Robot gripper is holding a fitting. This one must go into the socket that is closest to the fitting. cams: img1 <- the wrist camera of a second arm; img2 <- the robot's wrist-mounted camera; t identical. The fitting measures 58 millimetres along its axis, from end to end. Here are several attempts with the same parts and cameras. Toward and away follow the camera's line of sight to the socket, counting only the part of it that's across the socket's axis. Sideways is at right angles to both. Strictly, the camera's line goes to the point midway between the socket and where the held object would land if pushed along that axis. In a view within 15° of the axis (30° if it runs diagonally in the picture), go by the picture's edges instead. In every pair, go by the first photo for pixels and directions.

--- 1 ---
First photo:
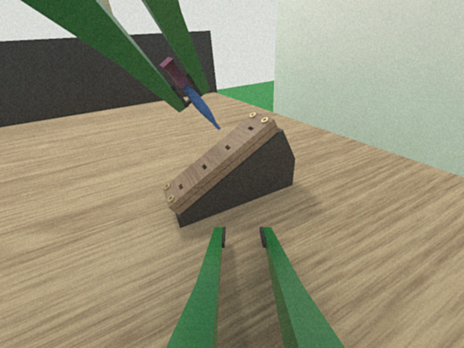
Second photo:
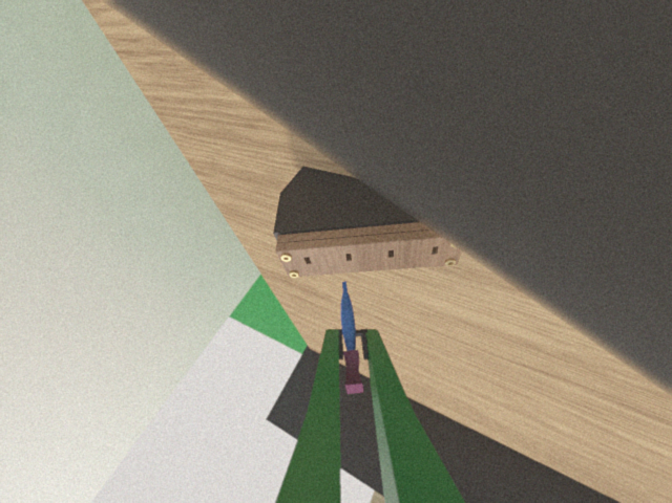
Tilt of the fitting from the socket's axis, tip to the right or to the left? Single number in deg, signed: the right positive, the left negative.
3.3
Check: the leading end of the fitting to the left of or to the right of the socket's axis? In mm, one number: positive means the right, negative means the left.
3
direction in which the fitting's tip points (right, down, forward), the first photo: [0.50, 0.53, 0.68]

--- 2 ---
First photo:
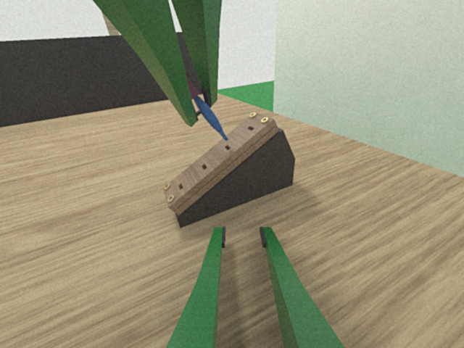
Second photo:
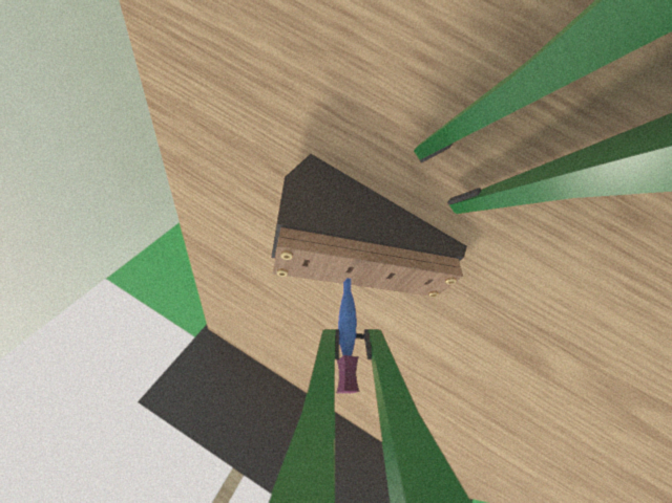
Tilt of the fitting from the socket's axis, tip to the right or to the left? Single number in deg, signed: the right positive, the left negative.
1.0
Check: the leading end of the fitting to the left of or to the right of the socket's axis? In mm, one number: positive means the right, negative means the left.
3
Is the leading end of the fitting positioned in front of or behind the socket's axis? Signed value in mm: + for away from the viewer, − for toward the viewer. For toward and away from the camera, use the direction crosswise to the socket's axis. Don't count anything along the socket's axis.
-2
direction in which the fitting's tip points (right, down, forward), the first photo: [0.52, 0.64, 0.57]

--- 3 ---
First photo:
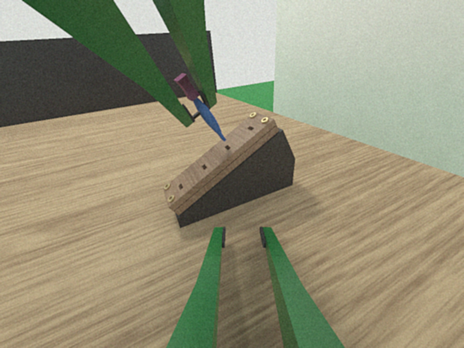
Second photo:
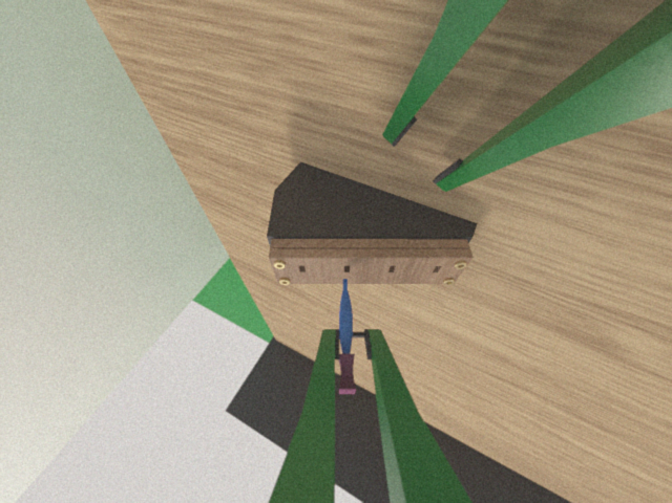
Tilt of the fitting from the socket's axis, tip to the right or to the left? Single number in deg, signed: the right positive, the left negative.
0.0
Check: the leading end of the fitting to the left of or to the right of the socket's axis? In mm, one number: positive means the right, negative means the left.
1
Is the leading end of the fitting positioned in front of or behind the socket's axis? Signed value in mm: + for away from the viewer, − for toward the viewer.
1
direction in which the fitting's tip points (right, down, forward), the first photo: [0.48, 0.62, 0.62]

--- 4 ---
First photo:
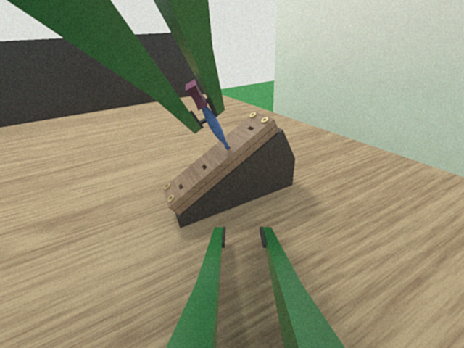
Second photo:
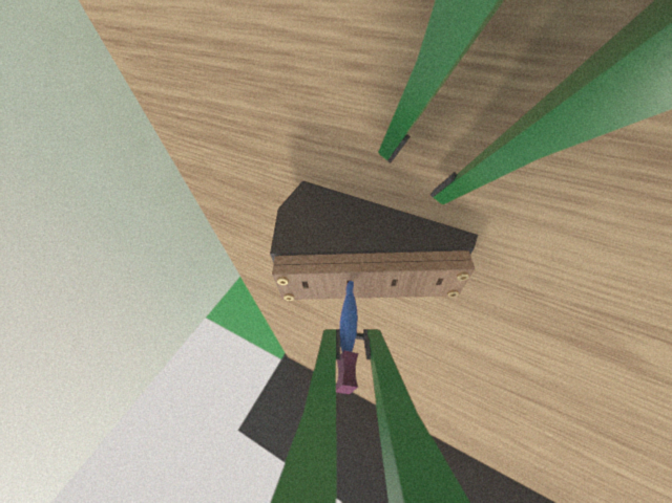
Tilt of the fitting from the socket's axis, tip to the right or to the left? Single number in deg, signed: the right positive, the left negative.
-3.7
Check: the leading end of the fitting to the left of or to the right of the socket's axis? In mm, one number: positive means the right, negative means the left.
0
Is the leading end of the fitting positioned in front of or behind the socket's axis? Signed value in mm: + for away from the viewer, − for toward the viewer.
-2
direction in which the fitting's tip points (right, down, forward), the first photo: [0.42, 0.63, 0.65]
